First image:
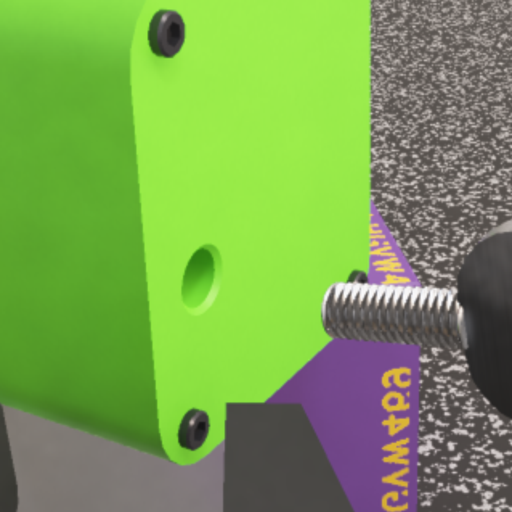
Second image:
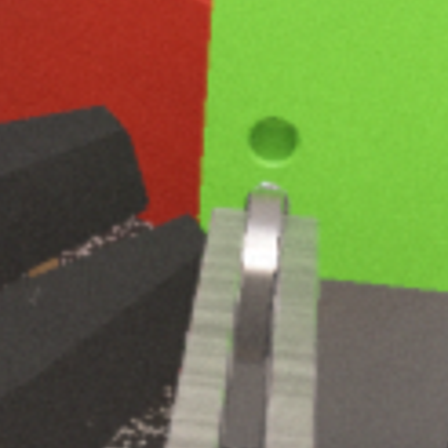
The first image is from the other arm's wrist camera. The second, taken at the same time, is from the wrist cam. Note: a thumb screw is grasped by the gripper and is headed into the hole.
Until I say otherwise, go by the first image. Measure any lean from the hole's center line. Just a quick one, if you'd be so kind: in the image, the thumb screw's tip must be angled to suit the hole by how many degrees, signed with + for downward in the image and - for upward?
-8°
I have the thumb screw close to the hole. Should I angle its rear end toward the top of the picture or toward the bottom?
Bottom
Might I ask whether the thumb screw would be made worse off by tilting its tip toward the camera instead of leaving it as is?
No
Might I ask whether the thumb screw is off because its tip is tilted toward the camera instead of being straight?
No
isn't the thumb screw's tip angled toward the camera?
no
